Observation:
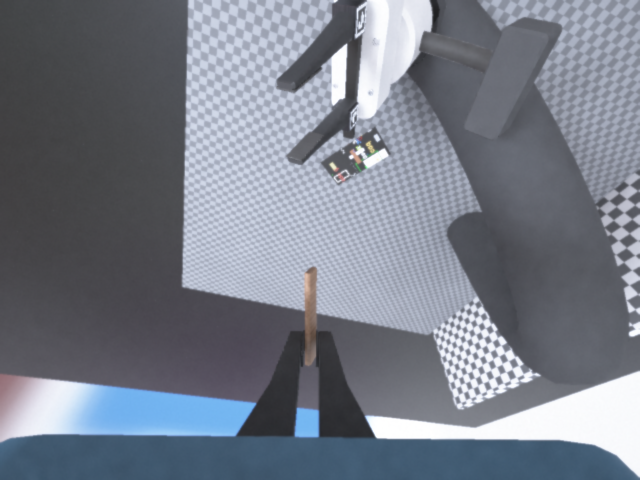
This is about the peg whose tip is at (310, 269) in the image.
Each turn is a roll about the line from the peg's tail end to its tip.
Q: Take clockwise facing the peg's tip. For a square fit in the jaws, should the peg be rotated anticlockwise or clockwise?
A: Anticlockwise
